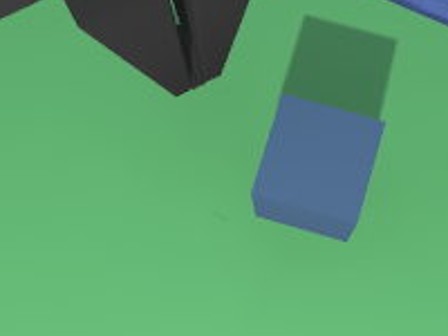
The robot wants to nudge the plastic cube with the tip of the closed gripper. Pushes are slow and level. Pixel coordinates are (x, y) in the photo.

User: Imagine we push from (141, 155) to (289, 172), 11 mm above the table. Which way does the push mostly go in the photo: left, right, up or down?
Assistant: right

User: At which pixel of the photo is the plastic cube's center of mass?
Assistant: (316, 172)

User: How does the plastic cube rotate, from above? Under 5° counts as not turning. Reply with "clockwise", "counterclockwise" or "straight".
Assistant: straight
